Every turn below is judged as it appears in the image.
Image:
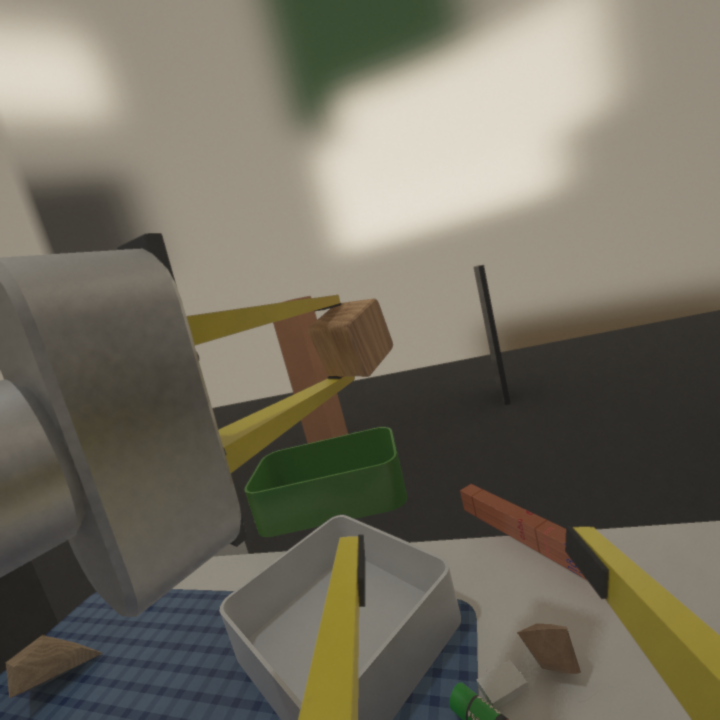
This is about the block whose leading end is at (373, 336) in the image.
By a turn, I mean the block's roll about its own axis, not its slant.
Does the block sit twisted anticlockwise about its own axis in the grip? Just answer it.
Yes
